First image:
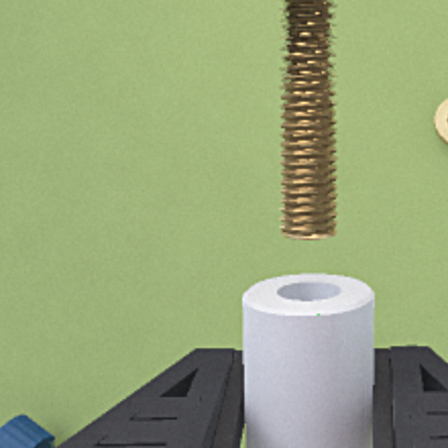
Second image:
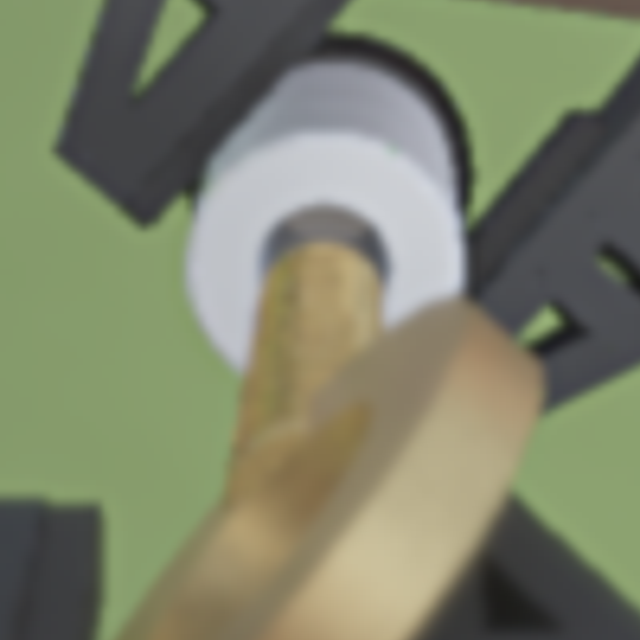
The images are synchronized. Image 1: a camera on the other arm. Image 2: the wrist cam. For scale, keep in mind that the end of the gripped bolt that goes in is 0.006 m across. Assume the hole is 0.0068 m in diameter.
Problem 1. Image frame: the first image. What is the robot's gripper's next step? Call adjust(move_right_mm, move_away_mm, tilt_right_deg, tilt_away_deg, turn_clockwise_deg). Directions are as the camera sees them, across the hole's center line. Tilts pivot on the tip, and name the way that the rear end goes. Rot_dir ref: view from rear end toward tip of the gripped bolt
adjust(0.0, 0.0, 0, 0, 0)
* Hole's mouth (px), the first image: x=309, y=290
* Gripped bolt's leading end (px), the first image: x=309, y=234
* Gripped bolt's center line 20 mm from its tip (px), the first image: x=308, y=38
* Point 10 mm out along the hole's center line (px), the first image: x=309, y=197
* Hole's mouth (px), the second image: x=323, y=268
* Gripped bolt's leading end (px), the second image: x=321, y=301
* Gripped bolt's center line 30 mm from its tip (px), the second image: x=302, y=521
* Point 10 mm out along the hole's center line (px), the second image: x=319, y=323
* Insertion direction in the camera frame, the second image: [-0.12, -0.12, 0.98]
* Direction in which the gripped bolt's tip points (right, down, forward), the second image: [-0.12, -0.12, 0.98]
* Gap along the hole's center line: 6 mm
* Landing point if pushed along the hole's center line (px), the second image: x=323, y=268
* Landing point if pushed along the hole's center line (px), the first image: x=309, y=290
